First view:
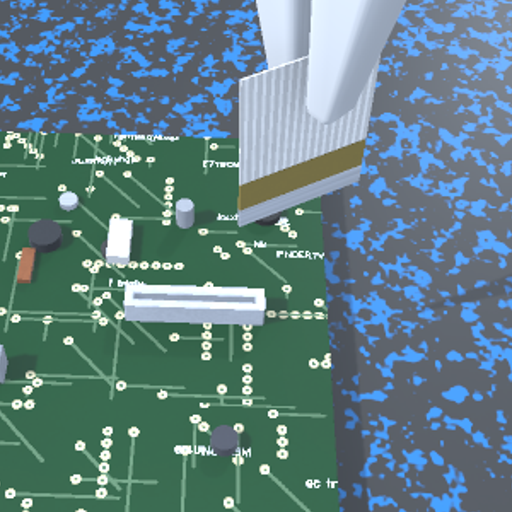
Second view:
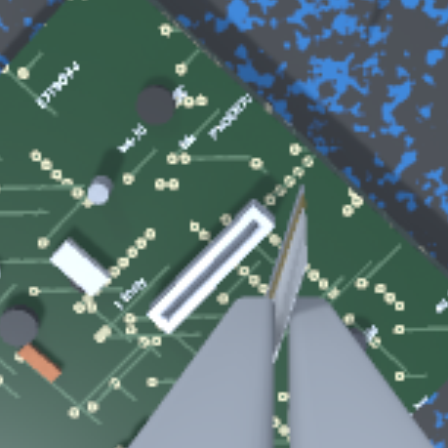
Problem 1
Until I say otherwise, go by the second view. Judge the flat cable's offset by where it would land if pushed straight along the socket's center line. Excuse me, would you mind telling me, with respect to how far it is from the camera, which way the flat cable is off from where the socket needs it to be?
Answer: Too near the camera
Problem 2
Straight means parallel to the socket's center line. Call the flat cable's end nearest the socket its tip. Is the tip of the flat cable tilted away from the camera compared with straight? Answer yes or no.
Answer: no
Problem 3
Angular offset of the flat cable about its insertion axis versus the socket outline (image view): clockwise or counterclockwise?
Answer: counterclockwise
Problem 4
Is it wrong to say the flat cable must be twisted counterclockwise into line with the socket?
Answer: Yes
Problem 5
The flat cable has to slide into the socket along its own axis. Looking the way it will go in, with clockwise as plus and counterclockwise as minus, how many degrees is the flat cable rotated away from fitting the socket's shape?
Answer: -26°
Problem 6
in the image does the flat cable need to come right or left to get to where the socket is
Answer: left
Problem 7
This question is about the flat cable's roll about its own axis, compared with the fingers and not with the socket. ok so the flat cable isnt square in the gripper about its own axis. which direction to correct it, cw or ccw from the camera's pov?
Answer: ccw
